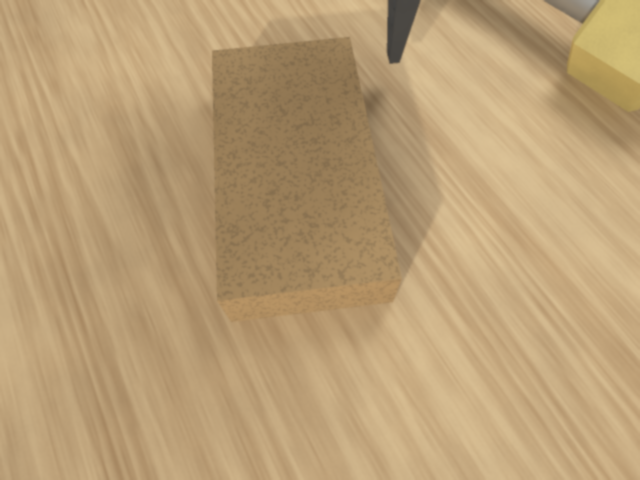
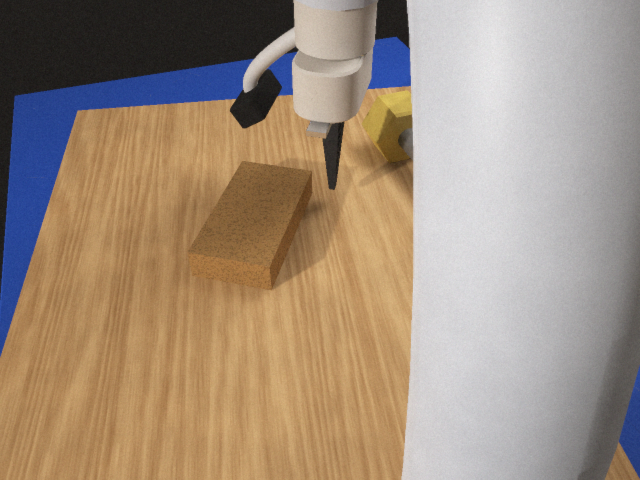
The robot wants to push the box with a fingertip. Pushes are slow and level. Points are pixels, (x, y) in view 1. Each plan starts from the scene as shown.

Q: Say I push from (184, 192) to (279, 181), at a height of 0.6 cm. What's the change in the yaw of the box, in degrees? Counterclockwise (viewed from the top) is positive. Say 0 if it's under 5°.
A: 0

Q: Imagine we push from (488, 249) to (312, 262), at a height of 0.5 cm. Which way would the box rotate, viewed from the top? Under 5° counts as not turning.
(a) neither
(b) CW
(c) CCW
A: b

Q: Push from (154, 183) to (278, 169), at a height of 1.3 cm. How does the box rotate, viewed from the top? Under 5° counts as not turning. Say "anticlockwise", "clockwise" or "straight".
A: straight

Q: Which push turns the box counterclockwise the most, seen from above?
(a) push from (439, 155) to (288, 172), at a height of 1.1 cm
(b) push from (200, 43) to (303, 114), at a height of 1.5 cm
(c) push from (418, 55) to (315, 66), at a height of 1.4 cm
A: (c)

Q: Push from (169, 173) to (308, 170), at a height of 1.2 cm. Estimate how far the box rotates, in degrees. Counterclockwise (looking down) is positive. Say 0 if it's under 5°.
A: 0

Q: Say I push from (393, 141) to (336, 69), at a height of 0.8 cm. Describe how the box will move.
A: It slides, and turns counterclockwise by about 5° (seen from above).

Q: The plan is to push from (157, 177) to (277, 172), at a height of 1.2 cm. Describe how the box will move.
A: It slides along with almost no turn.

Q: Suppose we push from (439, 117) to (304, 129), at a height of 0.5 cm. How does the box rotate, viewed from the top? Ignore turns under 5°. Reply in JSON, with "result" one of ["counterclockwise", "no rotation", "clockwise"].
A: {"result": "counterclockwise"}

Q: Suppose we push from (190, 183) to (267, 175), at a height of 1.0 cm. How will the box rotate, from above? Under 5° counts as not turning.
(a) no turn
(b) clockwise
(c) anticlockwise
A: a

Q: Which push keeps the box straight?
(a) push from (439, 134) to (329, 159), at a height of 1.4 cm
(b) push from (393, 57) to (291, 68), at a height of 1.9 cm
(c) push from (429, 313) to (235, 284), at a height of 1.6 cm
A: (a)
